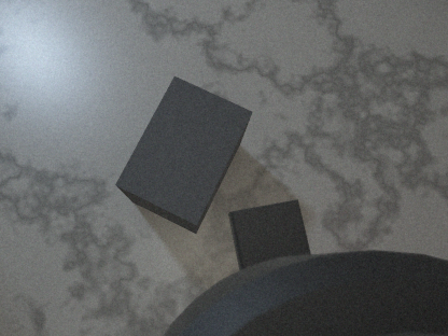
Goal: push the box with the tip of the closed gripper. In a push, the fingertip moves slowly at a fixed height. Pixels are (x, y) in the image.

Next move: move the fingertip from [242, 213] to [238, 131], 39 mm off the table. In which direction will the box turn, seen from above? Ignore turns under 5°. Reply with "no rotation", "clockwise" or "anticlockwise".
anticlockwise
